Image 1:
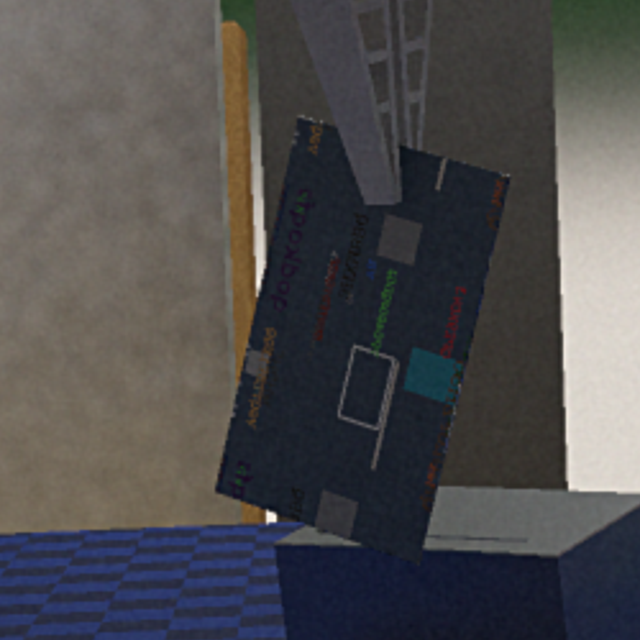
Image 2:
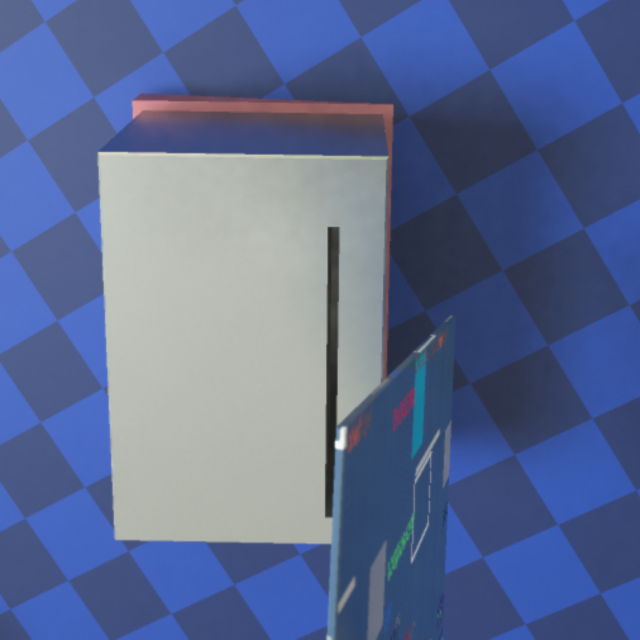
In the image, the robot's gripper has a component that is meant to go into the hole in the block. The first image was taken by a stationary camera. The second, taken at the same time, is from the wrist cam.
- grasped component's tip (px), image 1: x=315, y=527
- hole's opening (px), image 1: x=419, y=536
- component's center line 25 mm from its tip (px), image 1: x=340, y=418
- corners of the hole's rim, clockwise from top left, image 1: x=315, y=532, x=320, y=530, x=528, y=539, x=524, y=542
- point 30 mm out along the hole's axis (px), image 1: x=403, y=405
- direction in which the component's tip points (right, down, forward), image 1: [-0.22, 0.96, 0.15]
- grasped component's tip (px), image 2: x=446, y=474
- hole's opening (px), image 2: x=331, y=377
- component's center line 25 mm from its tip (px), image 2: x=425, y=520
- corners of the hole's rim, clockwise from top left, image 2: x=327, y=229, x=339, y=229, x=335, y=516, x=324, y=515
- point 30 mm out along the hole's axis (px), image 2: x=327, y=470
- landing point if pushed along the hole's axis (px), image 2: x=443, y=452
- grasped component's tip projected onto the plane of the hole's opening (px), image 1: x=319, y=559

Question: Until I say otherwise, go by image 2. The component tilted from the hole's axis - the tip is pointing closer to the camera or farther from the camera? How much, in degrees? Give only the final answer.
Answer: 17° farther

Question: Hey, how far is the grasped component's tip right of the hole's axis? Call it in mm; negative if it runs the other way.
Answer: 18.7

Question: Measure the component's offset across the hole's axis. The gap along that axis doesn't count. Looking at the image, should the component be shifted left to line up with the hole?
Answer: Yes

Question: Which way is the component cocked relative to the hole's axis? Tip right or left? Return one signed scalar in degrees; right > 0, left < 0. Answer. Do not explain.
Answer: 11

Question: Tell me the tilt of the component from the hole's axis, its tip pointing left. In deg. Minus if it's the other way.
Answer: -11

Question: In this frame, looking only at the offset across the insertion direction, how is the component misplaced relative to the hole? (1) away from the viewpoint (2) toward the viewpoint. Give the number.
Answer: 1

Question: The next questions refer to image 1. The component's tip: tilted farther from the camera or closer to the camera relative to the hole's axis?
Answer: closer
